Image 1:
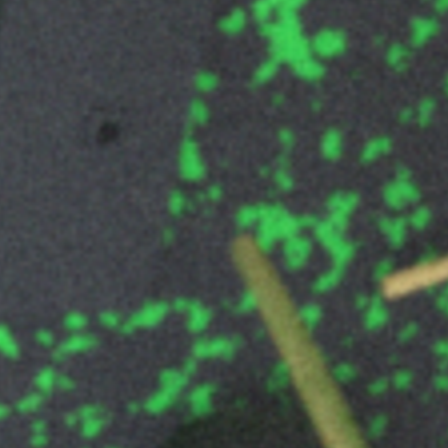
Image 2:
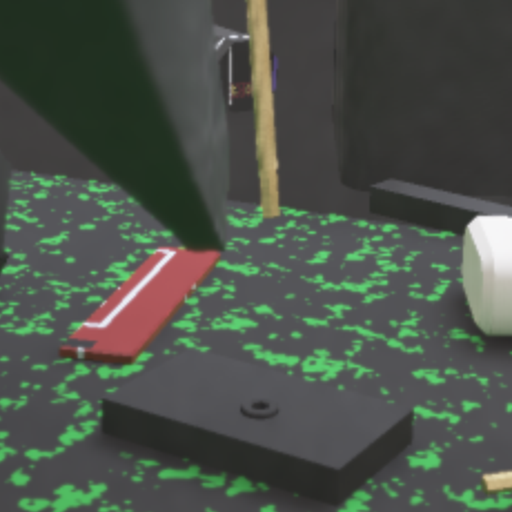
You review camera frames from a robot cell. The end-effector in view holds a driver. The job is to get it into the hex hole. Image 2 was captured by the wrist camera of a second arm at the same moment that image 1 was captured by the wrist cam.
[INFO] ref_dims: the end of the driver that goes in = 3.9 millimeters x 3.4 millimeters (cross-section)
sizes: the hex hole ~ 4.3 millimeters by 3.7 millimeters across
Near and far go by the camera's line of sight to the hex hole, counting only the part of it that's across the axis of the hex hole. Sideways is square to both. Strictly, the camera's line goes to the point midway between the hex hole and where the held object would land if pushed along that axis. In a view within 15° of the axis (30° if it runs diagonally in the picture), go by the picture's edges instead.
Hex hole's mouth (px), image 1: (109, 134)
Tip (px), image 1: (243, 245)
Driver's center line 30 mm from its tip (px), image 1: (323, 400)
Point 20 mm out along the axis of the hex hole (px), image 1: (157, 186)
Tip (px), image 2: (271, 216)
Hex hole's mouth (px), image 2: (259, 405)
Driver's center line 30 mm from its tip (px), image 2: (261, 71)
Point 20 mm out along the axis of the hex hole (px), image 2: (262, 320)
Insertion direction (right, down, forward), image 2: [-0.06, 0.95, 0.30]
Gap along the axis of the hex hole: 44 mm
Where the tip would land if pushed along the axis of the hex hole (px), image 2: (265, 411)
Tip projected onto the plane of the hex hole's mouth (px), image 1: (122, 119)

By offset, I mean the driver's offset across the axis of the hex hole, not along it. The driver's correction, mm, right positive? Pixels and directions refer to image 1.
-3 mm

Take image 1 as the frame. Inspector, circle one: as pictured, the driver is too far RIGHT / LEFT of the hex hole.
Right

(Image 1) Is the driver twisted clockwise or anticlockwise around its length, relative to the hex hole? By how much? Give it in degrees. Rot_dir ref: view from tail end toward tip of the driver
Can't tell exactly from this view: probably between 24.0 degrees clockwise and 13.0 degrees anticlockwise. I'd look again from closer, or from another side.

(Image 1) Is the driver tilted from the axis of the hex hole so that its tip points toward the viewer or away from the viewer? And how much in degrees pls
Toward, 2.3 degrees

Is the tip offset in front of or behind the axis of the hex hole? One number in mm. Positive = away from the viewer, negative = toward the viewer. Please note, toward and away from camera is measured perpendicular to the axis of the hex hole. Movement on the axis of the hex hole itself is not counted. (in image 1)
0

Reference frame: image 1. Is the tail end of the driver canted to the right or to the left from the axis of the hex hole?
Left
